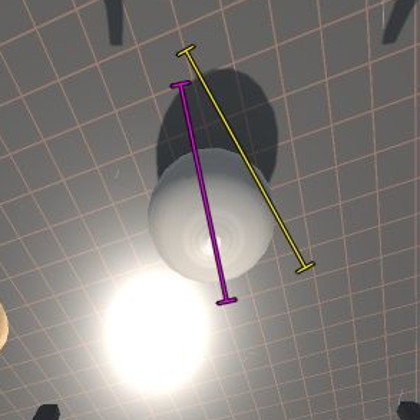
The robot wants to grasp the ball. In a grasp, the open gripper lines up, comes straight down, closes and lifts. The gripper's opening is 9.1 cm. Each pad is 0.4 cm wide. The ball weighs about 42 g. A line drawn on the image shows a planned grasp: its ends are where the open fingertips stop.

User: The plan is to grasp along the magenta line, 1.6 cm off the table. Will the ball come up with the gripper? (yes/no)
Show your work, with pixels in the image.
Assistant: Open fingertips: [180, 84] and [226, 301]
Way in: clear.
The fingers overlap it by 3.5 cm from their tips.
Width at the pads: 5.1 cm
Once gripped, the pads press on it head-on.
Weight: about 42 g
Center of mass: [211, 219], 0.1 cm horizontally from the middle of where it's gripped
The pads can hold that.
Answer: yes
